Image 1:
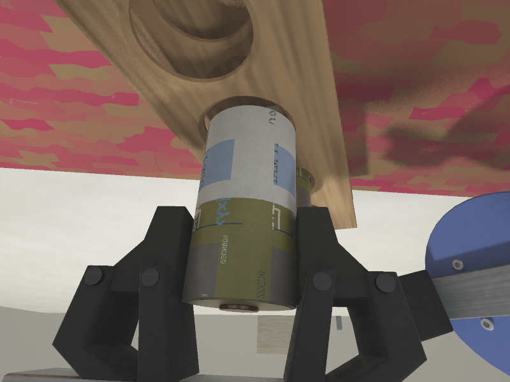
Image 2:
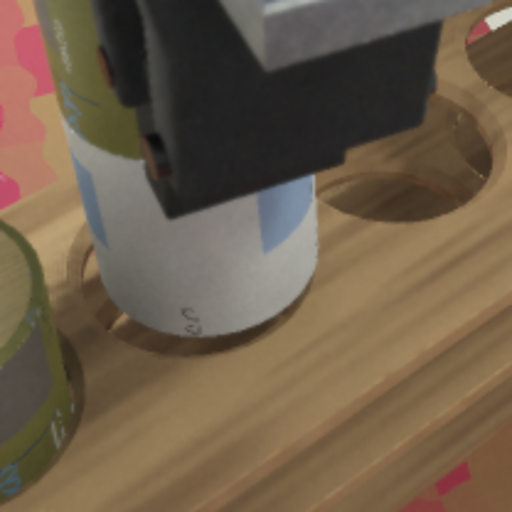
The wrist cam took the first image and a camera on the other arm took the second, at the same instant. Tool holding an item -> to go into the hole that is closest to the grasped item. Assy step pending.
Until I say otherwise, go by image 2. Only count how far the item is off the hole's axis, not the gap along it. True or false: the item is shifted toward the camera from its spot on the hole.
True

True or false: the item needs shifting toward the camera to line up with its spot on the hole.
False

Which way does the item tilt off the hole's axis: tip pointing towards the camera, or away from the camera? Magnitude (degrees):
0 deg

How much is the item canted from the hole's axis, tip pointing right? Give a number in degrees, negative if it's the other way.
+3

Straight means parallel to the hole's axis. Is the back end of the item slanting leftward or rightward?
It slants leftward.
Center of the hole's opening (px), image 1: (247, 132)
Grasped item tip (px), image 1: (251, 135)
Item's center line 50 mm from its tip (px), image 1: (242, 267)
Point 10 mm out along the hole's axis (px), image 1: (245, 153)
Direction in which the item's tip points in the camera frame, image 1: [0.05, -0.90, 0.44]
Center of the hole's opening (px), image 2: (190, 260)
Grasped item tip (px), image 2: (208, 252)
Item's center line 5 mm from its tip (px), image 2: (205, 229)
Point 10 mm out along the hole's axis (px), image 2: (186, 214)
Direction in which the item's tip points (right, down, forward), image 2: [0.08, 0.70, 0.71]
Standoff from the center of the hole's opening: 3.0 mm
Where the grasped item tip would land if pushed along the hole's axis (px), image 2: (209, 265)
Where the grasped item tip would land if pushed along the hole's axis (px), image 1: (252, 128)
